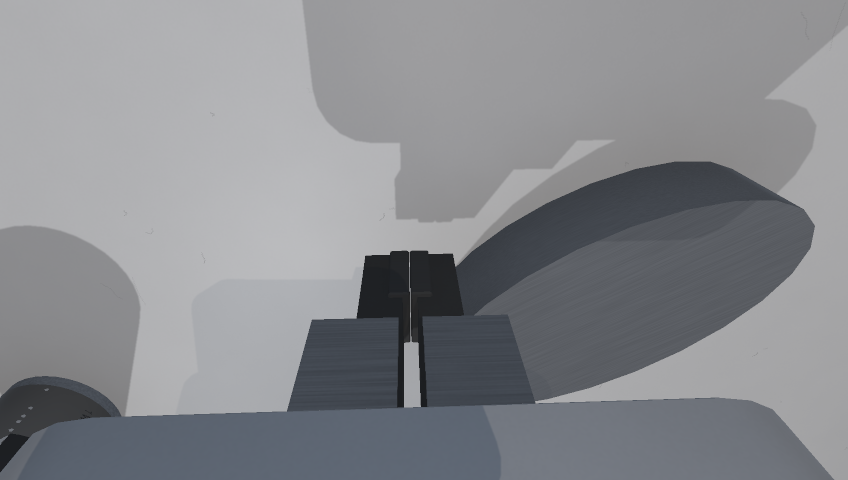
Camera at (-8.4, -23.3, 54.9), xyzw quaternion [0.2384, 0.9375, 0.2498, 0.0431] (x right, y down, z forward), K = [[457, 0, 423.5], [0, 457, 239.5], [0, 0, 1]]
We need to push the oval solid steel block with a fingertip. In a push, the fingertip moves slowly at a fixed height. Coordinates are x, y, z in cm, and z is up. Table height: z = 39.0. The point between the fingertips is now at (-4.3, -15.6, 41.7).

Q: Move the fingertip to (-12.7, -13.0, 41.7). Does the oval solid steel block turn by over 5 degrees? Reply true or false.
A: true
